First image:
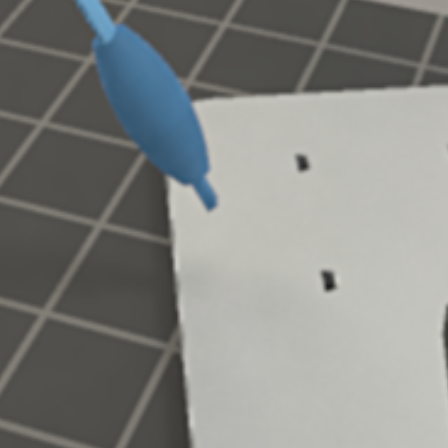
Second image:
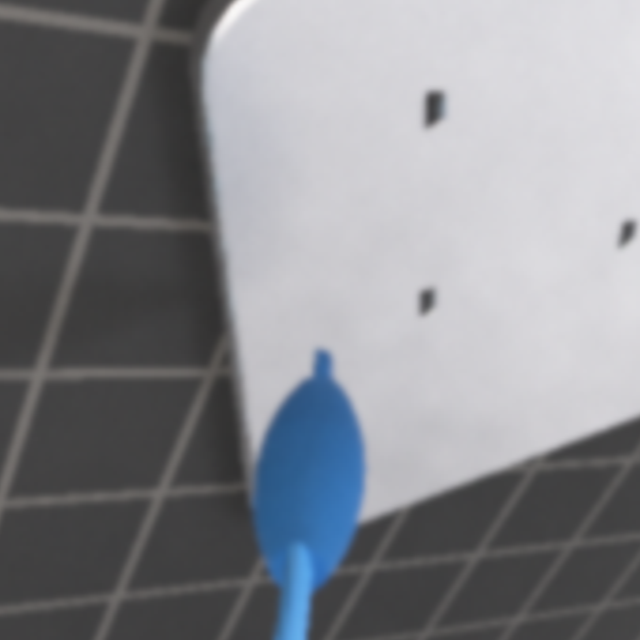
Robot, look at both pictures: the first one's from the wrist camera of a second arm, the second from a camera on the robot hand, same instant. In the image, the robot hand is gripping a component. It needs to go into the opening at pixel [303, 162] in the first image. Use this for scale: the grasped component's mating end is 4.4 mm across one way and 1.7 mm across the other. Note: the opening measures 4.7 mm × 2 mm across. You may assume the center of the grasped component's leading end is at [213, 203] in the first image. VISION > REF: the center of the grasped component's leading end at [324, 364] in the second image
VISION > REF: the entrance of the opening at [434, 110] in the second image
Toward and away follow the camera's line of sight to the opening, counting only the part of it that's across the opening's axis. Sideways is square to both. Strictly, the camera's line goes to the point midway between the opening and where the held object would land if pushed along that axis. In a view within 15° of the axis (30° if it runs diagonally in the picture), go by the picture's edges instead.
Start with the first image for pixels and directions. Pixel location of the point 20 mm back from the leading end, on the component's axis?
[148, 99]
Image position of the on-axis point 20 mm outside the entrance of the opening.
[308, 69]
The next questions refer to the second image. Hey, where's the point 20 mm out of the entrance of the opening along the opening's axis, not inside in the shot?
[530, 240]
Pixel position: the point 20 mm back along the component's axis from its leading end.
[309, 486]
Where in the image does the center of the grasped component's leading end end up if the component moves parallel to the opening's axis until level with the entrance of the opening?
[286, 299]
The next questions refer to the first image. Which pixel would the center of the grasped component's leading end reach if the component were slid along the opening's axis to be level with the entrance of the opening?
[213, 250]
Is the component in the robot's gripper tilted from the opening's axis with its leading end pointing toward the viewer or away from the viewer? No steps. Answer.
toward
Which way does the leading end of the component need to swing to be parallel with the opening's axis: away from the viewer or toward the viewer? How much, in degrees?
12° away
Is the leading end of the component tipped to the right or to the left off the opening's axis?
right
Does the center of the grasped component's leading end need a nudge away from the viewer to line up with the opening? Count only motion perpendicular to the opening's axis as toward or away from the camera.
yes
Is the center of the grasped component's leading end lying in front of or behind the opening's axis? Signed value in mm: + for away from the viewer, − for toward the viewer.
-21.9
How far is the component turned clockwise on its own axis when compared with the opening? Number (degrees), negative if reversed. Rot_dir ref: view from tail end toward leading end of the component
2
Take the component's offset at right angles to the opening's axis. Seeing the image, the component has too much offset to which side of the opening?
The left
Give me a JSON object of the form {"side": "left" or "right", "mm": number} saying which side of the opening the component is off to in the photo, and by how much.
{"side": "left", "mm": 14.3}
